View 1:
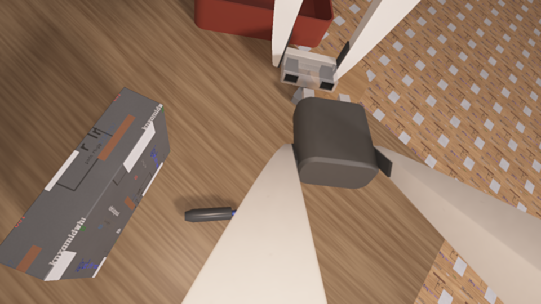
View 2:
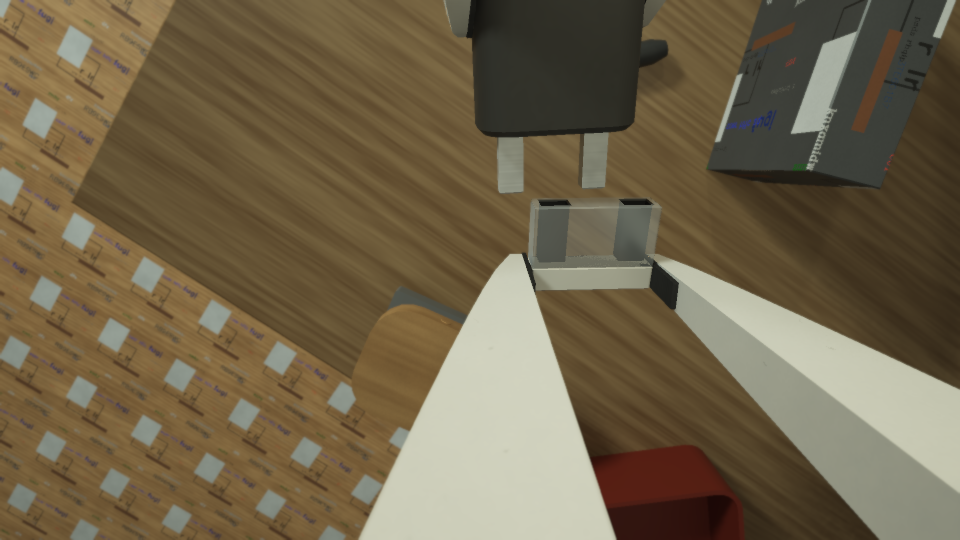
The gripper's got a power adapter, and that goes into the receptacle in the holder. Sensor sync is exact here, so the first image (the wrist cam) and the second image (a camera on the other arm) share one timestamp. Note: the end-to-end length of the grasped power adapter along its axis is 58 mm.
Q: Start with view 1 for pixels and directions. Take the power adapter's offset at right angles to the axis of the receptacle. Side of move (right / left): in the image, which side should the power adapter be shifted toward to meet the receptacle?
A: Left

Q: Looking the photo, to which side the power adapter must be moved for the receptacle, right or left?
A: Left

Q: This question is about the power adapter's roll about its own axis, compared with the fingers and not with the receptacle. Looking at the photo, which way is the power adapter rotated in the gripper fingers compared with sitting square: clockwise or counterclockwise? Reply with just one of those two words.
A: clockwise

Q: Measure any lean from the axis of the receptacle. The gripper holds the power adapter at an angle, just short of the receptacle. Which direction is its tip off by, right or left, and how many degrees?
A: Left, 2.5 degrees

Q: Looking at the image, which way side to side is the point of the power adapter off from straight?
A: Left

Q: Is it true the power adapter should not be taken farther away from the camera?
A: Yes

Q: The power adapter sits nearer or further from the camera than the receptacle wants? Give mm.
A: Further, 7.5 mm.
